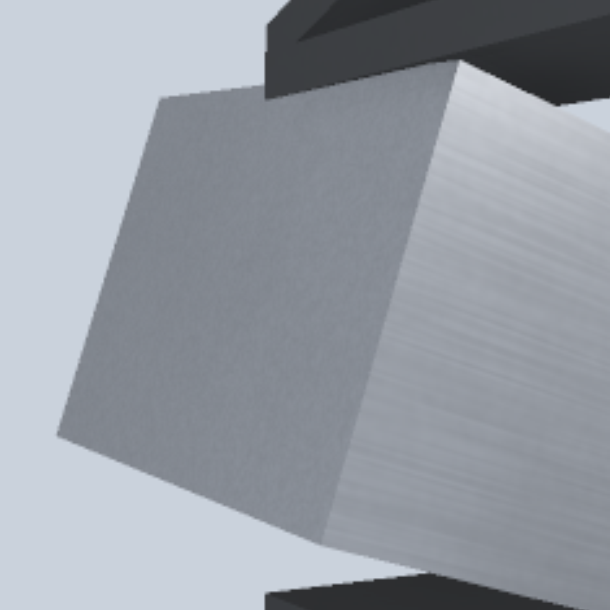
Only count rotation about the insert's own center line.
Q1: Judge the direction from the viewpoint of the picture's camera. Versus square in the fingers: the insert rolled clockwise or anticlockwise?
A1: Clockwise
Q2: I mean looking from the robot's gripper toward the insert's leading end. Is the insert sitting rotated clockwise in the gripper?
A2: Yes
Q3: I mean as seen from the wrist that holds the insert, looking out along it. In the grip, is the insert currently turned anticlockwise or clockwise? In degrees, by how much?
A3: Clockwise, 17°
